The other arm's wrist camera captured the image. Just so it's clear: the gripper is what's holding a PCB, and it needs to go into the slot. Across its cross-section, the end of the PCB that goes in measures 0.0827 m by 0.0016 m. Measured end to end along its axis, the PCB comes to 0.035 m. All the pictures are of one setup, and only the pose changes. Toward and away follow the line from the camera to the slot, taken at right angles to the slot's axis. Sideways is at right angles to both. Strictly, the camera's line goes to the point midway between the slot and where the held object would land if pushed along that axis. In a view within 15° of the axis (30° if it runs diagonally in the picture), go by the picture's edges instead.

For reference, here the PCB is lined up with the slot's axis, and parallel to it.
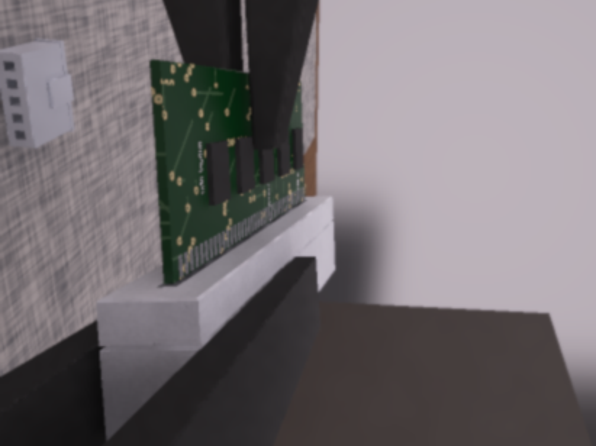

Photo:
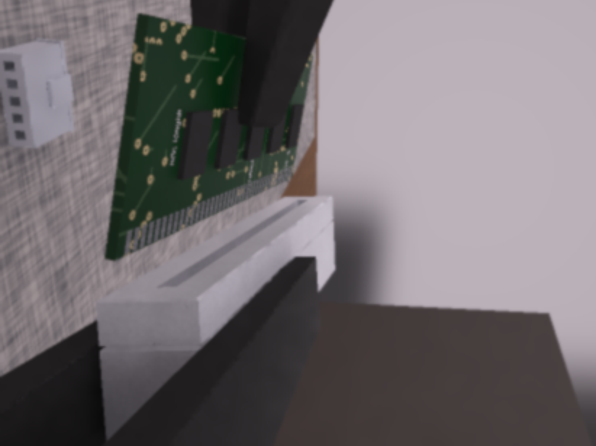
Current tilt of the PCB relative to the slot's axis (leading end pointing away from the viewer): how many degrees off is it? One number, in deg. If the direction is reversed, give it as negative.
5.3

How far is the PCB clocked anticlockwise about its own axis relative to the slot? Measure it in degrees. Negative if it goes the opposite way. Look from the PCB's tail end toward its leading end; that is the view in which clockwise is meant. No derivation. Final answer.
-1.6

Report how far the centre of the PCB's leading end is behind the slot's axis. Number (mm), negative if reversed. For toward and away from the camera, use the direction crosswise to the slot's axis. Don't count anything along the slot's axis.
-7
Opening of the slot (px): [256, 229]

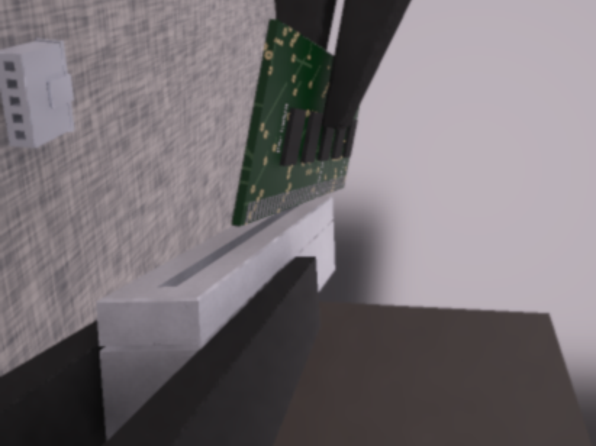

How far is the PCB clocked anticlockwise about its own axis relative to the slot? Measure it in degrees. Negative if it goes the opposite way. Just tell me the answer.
-1.6

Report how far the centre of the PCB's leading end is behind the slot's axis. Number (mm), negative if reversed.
3
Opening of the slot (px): [256, 229]
